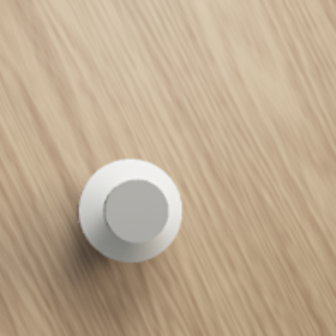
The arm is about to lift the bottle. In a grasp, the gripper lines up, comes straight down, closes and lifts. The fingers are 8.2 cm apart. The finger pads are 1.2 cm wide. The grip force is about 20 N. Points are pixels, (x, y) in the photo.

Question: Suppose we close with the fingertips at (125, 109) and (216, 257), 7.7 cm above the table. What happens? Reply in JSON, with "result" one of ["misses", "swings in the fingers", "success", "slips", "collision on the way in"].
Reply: {"result": "slips"}
